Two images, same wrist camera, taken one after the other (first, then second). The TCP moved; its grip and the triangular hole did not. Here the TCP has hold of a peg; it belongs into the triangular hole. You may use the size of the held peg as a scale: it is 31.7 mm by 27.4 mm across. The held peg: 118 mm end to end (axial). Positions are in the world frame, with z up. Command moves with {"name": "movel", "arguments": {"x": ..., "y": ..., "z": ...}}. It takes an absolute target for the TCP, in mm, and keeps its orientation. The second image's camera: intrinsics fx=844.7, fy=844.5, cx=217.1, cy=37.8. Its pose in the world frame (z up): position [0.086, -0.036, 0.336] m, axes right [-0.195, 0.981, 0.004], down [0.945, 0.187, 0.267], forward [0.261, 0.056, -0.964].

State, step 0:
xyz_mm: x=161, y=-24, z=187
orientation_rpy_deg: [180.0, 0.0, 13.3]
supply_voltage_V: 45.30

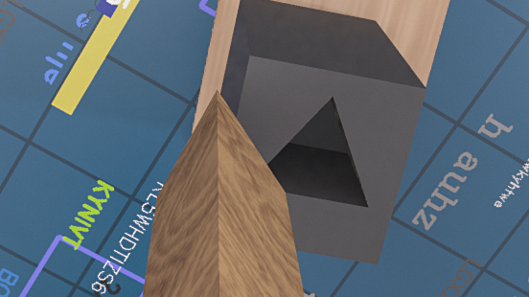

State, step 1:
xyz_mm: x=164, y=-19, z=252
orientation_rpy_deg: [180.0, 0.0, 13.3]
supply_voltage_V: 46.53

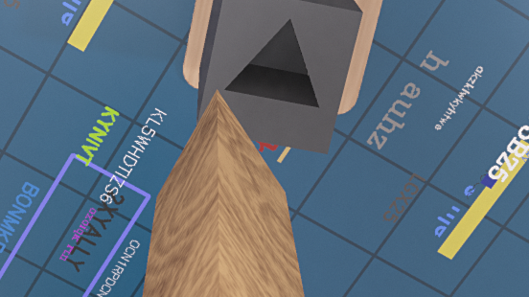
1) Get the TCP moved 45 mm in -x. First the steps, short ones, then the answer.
Now at x=164, y=-19, z=252
Move by x=-45, y=0, z=0
x: 164 - 45 = 119
y: -19 + 0 = -19
z: 252 + 0 = 252
Answer: {"name": "movel", "arguments": {"x": 119, "y": -19, "z": 252}}
